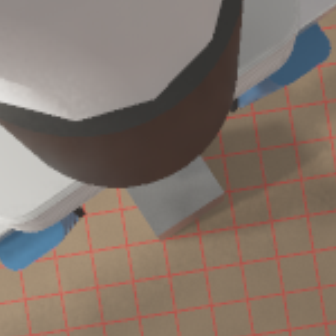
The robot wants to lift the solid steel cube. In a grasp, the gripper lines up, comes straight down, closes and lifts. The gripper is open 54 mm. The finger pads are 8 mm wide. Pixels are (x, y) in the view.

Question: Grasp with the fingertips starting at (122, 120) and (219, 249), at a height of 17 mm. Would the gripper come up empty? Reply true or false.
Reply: false
